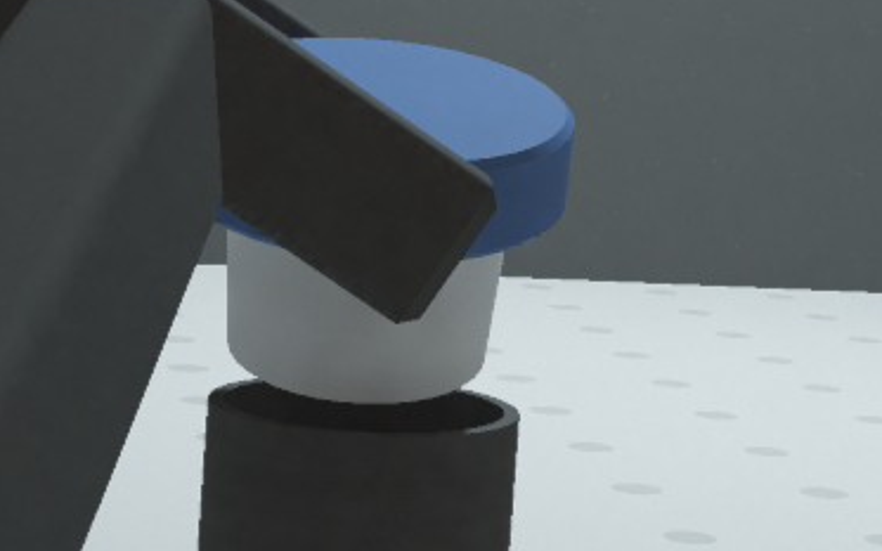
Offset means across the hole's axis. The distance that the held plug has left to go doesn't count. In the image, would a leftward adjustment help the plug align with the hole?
No
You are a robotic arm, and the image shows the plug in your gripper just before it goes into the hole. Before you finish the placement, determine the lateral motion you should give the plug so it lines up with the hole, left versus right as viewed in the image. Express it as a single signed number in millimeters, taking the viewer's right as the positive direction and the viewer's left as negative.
+1.4 mm
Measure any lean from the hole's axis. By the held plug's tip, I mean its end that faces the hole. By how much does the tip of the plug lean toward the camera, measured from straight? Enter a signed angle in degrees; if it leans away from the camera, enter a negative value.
-15°
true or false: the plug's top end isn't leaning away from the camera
true
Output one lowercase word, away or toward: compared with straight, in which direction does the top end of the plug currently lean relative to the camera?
toward
